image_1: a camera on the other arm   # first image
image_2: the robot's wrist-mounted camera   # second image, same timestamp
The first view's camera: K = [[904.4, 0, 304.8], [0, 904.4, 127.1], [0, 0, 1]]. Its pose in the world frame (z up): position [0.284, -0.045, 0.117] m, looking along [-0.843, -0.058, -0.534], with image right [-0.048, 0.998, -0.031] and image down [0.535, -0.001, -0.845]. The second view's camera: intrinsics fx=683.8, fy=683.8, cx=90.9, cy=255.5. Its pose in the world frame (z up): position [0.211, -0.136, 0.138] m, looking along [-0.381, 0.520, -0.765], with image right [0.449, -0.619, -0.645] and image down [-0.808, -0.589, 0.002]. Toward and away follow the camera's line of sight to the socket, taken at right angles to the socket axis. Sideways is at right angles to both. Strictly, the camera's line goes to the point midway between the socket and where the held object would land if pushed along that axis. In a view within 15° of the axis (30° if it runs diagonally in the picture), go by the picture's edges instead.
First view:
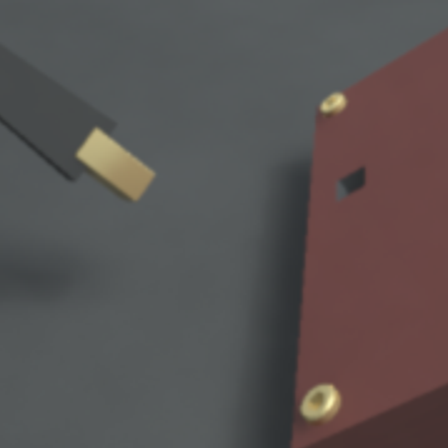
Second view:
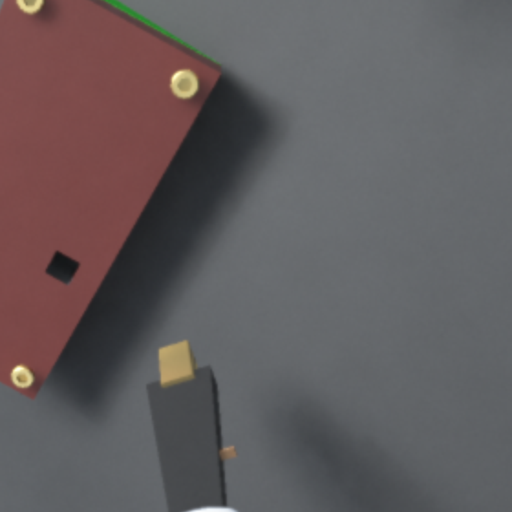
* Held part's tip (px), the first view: (139, 187)
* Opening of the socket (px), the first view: (350, 183)
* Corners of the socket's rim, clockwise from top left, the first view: (336, 181), (365, 164), (365, 185), (335, 202)
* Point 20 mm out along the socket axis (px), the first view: (288, 110)
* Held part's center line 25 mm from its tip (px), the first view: (32, 105)
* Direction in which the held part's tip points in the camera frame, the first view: [0.68, 0.61, 0.42]
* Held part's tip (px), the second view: (178, 357)
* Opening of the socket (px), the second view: (62, 267)
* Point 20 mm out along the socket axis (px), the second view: (42, 300)
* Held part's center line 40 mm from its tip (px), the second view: (194, 481)
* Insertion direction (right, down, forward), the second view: [0.18, -0.34, 0.92]
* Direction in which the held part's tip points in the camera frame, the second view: [0.06, -0.34, 0.94]
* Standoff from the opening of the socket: 25.5 mm
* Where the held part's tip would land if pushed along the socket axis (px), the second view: (184, 307)
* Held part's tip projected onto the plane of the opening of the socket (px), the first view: (224, 273)
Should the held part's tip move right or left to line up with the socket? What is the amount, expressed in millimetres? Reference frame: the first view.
Right, 30.0 mm
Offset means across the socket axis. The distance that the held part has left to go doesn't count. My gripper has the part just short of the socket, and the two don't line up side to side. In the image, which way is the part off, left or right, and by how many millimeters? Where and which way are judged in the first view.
Left, 30.0 mm
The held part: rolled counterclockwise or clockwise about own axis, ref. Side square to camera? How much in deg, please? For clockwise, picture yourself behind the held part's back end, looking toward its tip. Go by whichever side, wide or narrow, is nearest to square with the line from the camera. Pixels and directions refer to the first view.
Hard to tell from this view: somewhere between 6.0 degrees clockwise and 28.0 degrees counterclockwise. A closer look or another angle would help.
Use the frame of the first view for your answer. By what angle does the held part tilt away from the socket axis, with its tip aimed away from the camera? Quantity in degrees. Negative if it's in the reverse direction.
0.2
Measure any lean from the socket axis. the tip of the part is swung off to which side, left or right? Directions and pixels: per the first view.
right
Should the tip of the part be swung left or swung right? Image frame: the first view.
It should be swung left.
